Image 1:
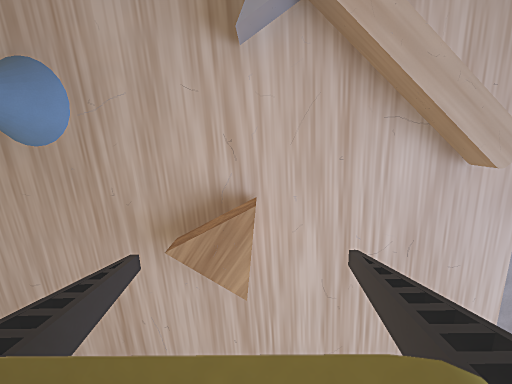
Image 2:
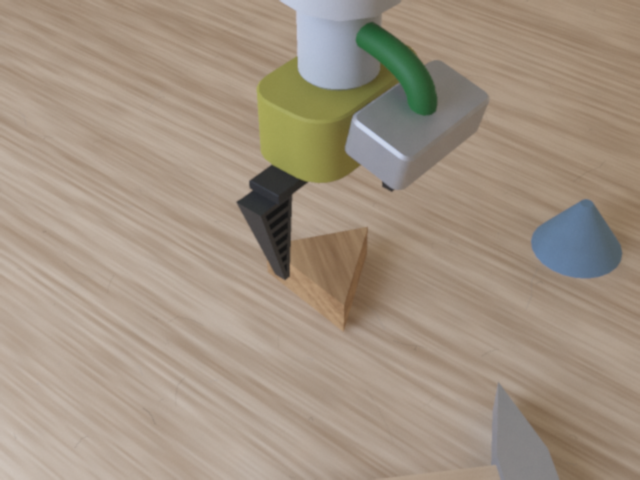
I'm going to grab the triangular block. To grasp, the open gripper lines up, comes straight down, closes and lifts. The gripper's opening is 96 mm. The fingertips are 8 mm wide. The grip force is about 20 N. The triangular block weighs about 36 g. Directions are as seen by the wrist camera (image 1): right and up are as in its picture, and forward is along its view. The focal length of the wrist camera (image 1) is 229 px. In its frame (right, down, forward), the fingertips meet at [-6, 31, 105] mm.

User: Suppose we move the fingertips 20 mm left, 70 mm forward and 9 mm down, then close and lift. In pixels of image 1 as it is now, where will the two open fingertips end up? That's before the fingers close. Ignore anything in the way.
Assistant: [160, 246] and [285, 243]

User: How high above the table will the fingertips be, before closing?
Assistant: 16 mm

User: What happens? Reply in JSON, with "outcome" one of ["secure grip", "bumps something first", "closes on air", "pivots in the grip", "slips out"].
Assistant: {"outcome": "secure grip"}

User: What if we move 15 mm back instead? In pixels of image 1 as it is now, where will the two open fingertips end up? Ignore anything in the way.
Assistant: [121, 273] and [363, 268]

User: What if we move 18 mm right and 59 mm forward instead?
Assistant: [206, 236] and [340, 233]
